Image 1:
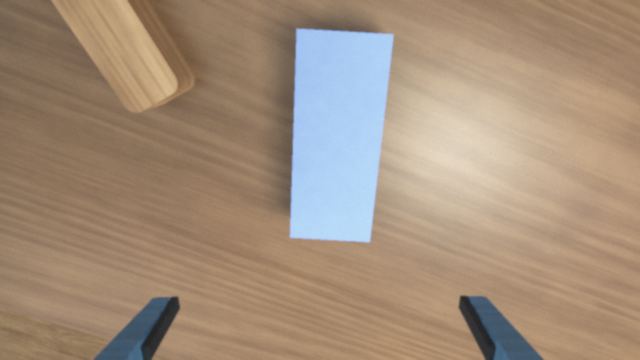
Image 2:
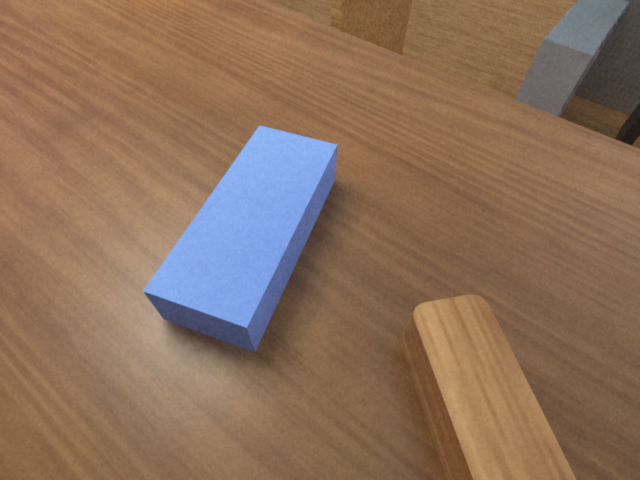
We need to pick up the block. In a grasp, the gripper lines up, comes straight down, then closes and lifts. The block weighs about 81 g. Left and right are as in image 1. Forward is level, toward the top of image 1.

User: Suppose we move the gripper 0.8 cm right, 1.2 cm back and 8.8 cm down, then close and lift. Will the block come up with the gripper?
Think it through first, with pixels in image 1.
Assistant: Open fingertips: (261, 211) and (412, 210)
Their height above the table: 1.2 cm
Way in: clear.
The fingers overlap it by 1.1 cm from their tips.
Width at the pads: 3.9 cm
Once gripped, the pads press on it head-on.
Weight: about 81 g
Center of mass: (336, 139), 3.8 cm horizontally from the middle of where it's gripped
The pads can hold that.
Answer: Yes
